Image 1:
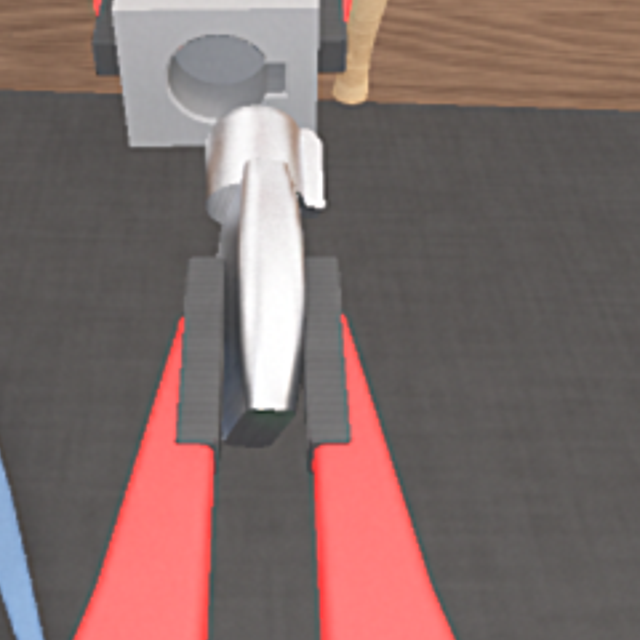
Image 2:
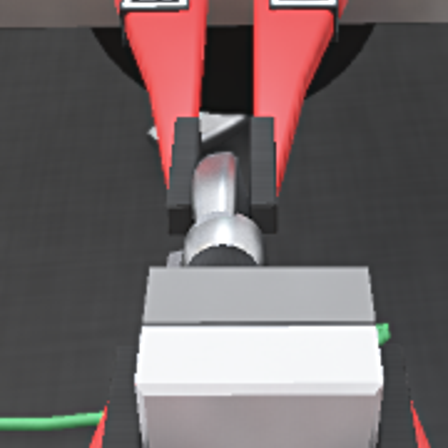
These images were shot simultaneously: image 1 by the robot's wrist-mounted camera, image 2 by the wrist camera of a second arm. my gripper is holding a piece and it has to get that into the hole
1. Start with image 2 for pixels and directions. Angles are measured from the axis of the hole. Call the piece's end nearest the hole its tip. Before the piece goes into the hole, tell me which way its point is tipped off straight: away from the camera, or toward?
Toward
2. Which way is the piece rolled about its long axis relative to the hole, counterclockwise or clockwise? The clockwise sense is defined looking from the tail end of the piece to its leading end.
Clockwise
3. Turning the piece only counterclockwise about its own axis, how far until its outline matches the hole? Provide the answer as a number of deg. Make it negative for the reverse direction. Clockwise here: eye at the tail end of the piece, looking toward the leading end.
14
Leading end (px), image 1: [255, 129]
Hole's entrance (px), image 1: [219, 80]
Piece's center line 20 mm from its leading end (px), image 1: [256, 246]
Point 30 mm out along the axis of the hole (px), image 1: [213, 207]
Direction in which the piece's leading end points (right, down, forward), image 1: [-0.01, -0.87, 0.49]
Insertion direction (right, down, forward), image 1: [0.00, -0.69, 0.73]
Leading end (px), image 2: [223, 280]
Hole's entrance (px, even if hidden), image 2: [259, 334]
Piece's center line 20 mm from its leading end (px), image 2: [226, 237]
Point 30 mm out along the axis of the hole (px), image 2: [258, 217]
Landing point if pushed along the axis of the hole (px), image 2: [221, 334]
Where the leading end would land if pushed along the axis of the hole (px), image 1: [255, 79]
